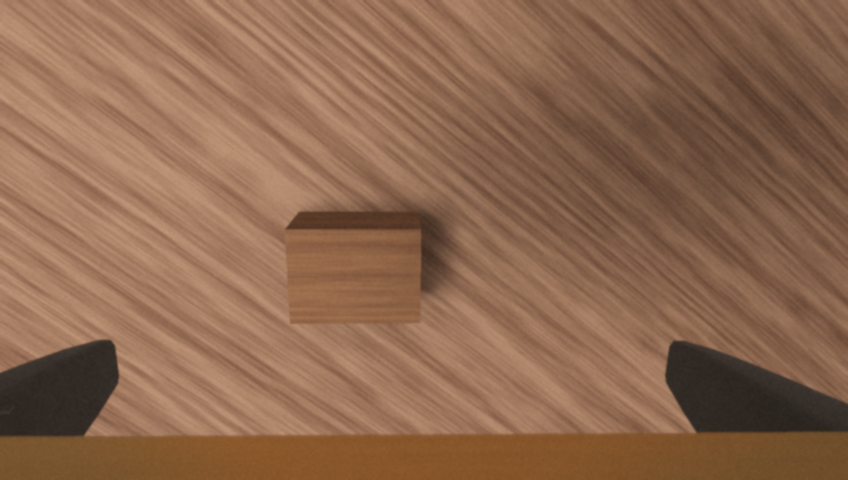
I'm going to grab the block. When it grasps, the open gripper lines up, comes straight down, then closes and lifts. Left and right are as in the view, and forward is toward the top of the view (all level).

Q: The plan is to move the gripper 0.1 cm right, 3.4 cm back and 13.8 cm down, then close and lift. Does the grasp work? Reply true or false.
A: true

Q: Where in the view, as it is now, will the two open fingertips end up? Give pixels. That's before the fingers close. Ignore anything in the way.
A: (287, 280) and (514, 281)

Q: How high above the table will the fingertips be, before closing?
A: 0.8 cm

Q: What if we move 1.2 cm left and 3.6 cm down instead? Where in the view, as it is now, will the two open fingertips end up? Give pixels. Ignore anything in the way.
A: (136, 289) and (548, 291)

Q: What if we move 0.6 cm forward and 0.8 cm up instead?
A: (88, 347) and (692, 348)

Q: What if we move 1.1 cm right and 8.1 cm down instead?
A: (278, 237) and (585, 240)

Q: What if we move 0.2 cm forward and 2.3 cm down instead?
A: (169, 298) and (619, 300)

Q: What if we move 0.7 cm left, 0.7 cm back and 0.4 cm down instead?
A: (95, 385) and (619, 384)
